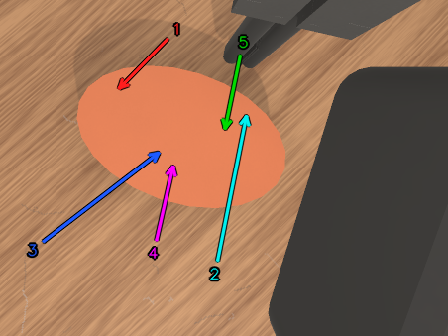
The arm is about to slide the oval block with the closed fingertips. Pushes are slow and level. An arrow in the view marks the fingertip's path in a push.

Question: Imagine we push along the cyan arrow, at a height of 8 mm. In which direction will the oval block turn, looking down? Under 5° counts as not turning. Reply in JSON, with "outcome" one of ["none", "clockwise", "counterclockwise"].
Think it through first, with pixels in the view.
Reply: The push goes from (217, 260) to (246, 116).
In the view, it goes mostly up.
The center of mass is at (179, 135).
The push's line passes right of the center of mass.
Pushing up, right of the center of mass, turns it counterclockwise.
Answer: {"outcome": "counterclockwise"}
